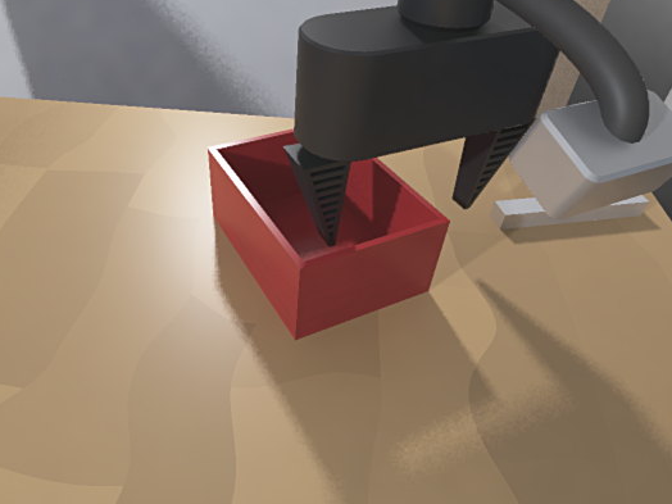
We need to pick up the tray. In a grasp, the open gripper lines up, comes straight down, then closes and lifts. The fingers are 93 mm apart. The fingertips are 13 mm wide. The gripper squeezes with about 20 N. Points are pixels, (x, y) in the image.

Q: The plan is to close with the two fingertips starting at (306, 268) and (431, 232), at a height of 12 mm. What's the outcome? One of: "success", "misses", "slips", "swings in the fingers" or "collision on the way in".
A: success
